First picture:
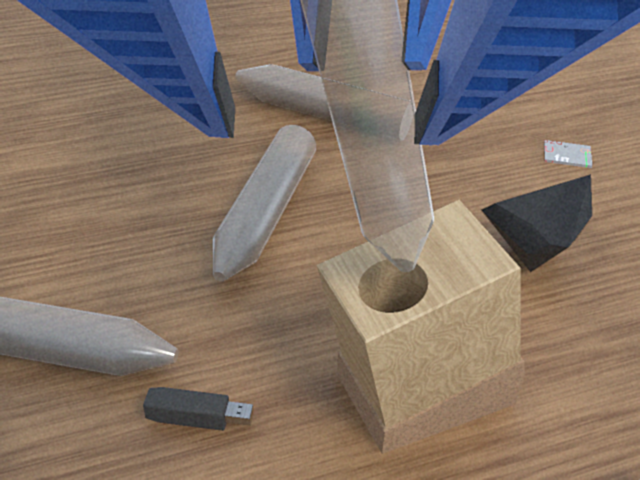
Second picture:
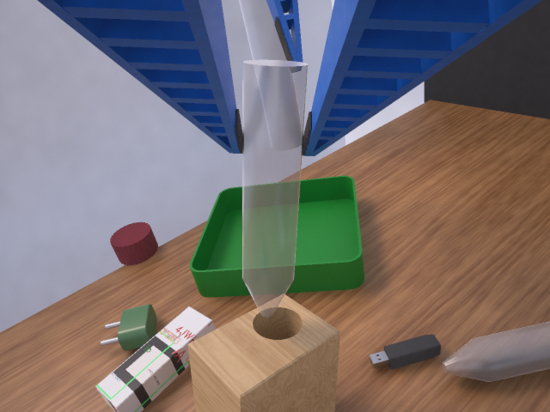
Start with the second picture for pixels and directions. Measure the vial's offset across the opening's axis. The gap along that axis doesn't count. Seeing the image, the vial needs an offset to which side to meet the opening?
The right

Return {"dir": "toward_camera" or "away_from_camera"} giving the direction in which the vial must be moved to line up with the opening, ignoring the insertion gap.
{"dir": "away_from_camera"}

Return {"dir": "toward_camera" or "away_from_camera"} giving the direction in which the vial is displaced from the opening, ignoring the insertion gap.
{"dir": "toward_camera"}

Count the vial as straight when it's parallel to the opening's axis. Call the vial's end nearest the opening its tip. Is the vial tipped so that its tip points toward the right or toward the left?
Its tip points toward the left.

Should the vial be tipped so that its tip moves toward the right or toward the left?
Its tip should move toward the right.

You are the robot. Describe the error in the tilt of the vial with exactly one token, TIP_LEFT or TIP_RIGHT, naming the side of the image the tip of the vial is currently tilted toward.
TIP_LEFT
